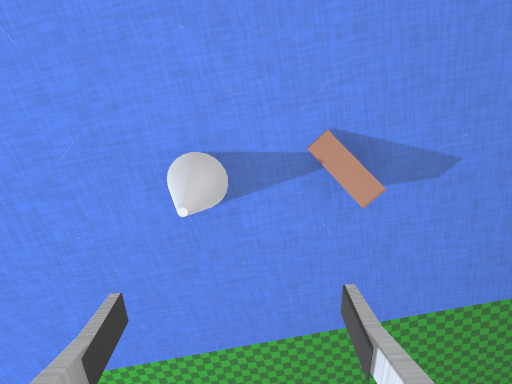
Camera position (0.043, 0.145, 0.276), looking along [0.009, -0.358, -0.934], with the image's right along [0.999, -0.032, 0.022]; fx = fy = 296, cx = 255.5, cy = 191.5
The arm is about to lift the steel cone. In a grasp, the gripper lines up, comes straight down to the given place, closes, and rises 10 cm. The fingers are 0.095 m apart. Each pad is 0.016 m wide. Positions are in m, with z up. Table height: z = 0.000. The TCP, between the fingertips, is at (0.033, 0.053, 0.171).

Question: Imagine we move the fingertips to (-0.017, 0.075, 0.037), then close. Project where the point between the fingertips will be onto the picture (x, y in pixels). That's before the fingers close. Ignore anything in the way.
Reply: (180, 170)

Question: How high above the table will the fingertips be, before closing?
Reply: 0.037 m

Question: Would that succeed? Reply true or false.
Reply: false

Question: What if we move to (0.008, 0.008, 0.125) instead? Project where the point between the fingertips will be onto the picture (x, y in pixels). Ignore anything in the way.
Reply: (203, 309)

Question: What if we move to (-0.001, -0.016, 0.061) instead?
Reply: (205, 278)

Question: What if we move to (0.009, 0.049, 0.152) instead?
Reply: (189, 285)

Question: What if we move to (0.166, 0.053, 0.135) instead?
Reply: (476, 247)

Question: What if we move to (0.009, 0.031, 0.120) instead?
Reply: (202, 274)

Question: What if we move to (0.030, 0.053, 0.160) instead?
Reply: (229, 286)

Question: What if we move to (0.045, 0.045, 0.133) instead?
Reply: (259, 265)

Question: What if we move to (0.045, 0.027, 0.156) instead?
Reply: (262, 320)
